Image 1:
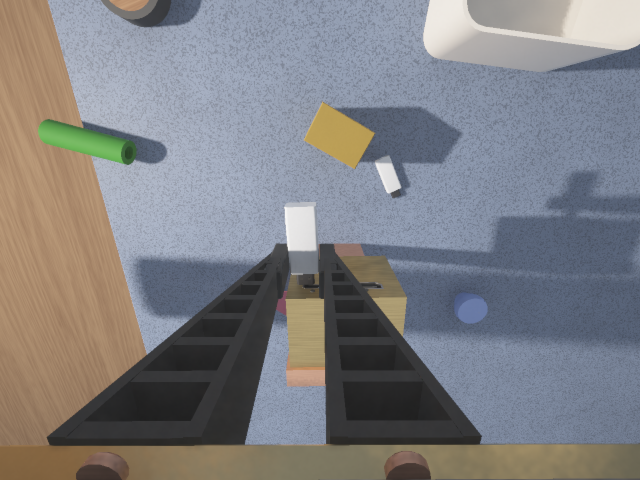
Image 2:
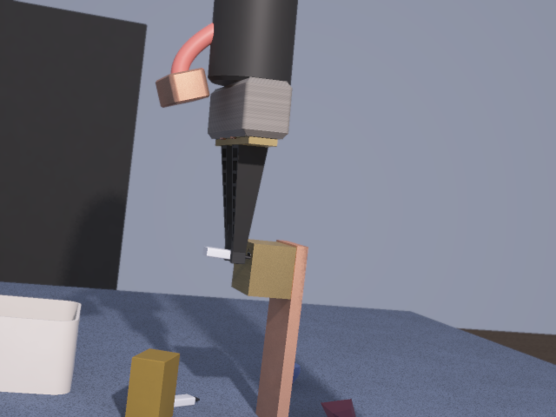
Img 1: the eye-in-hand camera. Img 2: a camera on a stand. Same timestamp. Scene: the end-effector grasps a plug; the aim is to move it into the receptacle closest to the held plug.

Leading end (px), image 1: [306, 283]
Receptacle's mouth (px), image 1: [312, 286]
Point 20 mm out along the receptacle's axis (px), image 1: [311, 245]
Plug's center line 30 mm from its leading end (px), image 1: [301, 222]
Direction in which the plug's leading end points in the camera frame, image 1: [0.03, 0.92, 0.38]
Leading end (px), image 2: [249, 257]
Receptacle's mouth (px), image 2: [248, 254]
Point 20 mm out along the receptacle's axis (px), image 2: [225, 252]
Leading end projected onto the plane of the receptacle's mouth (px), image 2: [249, 257]
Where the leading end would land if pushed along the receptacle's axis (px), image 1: [306, 284]

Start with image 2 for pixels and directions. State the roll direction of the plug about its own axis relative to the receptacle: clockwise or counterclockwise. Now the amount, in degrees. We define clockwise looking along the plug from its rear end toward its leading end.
0.0°

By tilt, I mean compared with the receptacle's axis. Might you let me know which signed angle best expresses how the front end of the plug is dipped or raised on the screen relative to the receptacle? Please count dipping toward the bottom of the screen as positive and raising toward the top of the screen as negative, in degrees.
+2.7°

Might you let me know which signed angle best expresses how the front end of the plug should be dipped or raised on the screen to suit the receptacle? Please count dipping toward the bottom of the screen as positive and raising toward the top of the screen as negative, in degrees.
-2.7°

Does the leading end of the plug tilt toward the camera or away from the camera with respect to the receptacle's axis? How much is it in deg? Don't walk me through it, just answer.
Away, 1.6°

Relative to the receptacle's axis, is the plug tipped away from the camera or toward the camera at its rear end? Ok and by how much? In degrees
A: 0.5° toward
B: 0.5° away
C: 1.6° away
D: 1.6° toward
D

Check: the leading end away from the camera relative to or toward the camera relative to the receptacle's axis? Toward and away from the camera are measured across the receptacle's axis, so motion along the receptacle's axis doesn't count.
Toward

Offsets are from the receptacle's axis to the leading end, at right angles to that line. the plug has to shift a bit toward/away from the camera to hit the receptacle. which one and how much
away, 3 mm
